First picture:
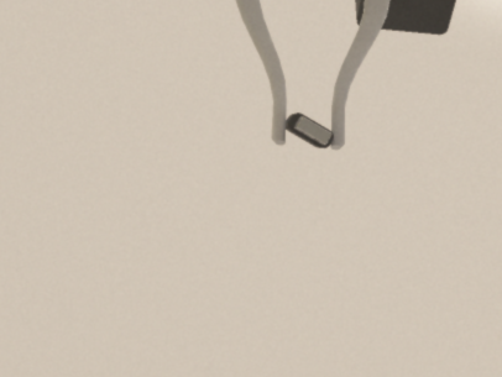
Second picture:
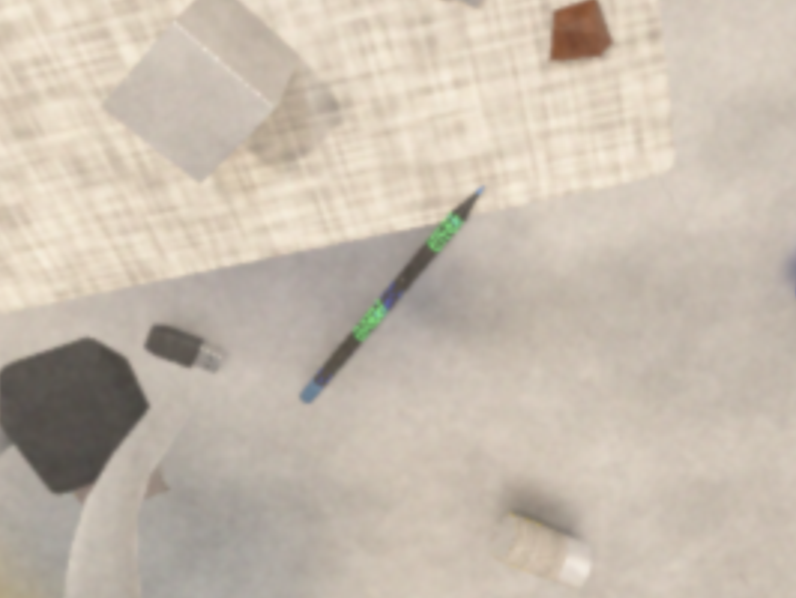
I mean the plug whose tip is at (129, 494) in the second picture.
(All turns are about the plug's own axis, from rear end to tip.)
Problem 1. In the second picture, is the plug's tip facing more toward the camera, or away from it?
Away
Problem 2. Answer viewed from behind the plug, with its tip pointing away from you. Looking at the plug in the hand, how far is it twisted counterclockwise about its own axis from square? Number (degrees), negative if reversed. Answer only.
25.4
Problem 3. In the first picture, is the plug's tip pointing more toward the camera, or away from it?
Toward
